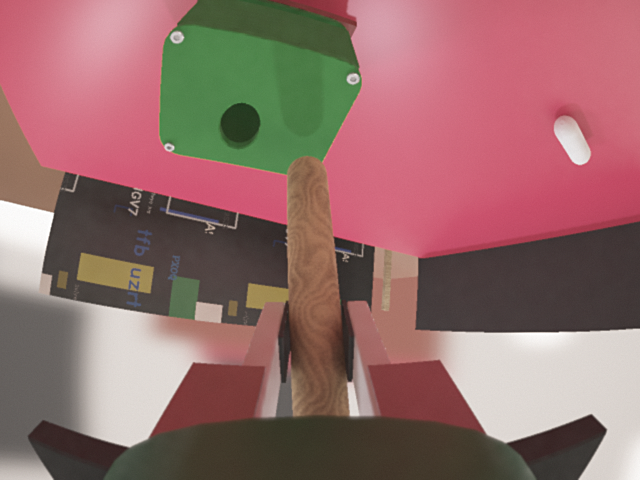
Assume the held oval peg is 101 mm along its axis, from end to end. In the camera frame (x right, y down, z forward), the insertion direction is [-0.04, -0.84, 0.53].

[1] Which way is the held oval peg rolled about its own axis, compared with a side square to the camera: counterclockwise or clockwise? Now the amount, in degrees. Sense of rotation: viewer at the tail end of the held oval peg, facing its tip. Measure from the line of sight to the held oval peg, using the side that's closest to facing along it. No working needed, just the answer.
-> Clockwise, 1°
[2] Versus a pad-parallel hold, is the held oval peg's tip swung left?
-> Yes
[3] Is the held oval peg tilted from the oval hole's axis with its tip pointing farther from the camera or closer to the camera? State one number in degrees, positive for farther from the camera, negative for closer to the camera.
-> -1
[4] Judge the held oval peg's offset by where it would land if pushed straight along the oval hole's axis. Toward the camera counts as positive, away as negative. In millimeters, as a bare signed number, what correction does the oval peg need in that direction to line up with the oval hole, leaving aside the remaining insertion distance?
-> 12.2
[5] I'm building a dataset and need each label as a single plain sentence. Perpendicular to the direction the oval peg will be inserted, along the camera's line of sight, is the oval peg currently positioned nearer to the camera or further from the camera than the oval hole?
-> It is positioned further from the camera.
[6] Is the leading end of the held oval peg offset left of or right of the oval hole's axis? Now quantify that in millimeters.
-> Right, 30.6 mm
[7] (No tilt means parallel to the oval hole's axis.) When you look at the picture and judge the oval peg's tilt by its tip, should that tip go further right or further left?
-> The tip should go further right.
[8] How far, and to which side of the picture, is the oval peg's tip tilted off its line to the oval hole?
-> 2° to the left
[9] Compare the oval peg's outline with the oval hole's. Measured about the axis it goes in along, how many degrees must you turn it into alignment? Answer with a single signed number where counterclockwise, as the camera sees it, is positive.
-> -20 degrees
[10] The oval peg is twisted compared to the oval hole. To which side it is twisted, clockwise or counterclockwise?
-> Counterclockwise
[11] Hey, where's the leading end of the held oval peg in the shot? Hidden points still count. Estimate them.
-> (306, 174)
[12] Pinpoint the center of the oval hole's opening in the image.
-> (239, 127)
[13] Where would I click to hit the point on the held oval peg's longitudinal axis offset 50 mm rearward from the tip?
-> (313, 282)
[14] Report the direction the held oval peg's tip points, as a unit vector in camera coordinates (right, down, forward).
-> [-0.06, -0.85, 0.52]
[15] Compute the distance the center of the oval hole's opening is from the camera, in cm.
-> 14.3 cm
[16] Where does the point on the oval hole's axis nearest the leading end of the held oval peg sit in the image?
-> (234, 148)
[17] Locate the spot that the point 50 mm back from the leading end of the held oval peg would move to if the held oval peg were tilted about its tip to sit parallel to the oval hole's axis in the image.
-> (309, 281)
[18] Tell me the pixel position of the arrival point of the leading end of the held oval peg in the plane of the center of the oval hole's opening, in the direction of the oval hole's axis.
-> (306, 152)
